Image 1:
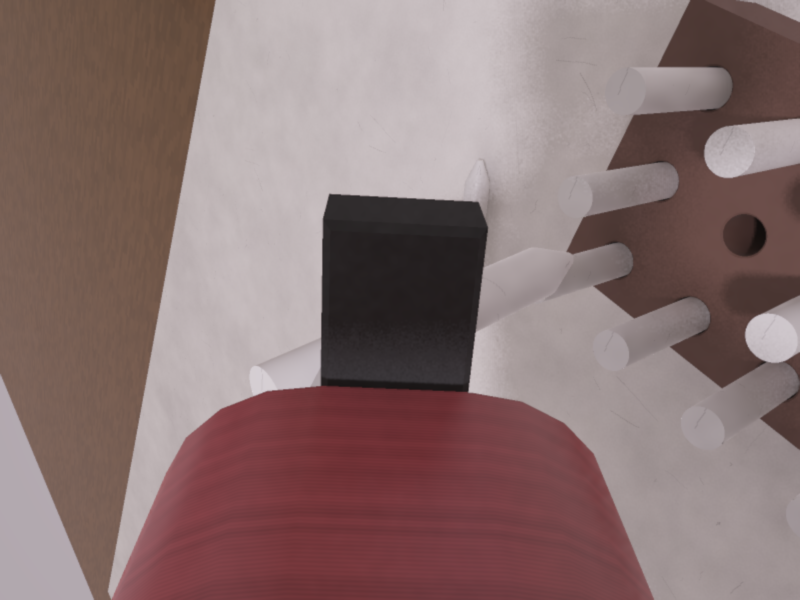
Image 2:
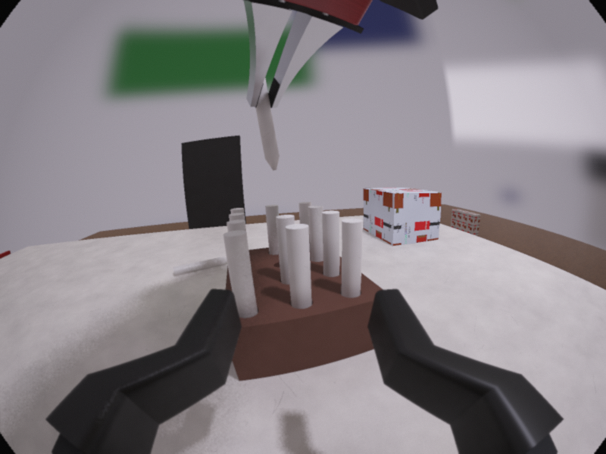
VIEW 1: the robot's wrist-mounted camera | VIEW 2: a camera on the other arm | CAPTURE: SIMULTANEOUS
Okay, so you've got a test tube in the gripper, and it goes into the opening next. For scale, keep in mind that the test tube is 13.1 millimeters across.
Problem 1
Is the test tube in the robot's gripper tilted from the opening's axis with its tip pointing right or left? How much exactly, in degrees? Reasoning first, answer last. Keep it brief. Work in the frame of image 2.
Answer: Tip at [274, 170]
50 mm back along its center line: [264, 116]
If it were straight, that would be at [272, 115]
The difference has a component of 7.7 px left
At about 1.13 px/mm, that's 7.7 / 1.13 = 6.8 mm
Its tail end leans asin(6.8 / 50) = 8° that way, so its tip points right
Answer: Right, 8°
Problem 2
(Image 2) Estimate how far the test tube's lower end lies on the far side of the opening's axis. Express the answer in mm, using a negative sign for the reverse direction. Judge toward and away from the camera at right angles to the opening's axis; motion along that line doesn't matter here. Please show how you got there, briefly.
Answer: Image 2: tip at [274, 170], opening at [281, 264]
Image 1: tip at [568, 258], opening at [743, 235]
Let g be the gap along the axis, d the offset away from image 2's camera, and s the offset to the right in image 2
s ≈ 0.1 mm
In image 2 it looks 81.8 mm out along the axis: 0.93 g + 0.37 d = 81.8
In image 1 it looks -8.4 mm across the axis (down is positive): -0.87 d - 0.49 s = -8.4
Solving: g = 84.1 mm, d = 9.6 mm
Answer: 9.6
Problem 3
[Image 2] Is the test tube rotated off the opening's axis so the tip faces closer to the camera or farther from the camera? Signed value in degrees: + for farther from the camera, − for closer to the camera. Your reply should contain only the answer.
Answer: 3
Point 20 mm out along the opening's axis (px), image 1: [714, 245]
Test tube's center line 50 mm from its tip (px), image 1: [425, 324]
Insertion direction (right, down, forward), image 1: [0.75, -0.20, 0.62]
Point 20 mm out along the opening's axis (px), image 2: [279, 243]
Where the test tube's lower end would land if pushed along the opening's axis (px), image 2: [281, 260]
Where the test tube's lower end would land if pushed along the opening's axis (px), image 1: [721, 216]
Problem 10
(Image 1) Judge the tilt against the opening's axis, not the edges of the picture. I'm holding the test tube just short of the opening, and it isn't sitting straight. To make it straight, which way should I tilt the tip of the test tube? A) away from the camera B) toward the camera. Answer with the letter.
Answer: A
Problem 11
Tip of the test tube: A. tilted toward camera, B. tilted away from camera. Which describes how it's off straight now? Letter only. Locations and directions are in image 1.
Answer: A
